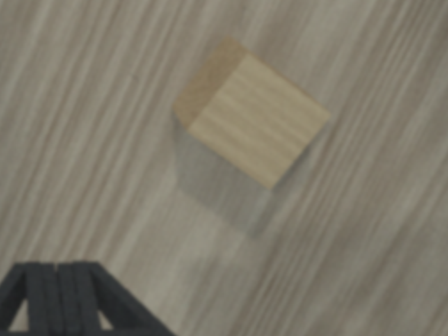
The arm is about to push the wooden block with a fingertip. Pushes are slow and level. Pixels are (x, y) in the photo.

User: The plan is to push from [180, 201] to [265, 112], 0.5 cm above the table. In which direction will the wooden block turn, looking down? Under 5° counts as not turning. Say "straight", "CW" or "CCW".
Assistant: CCW
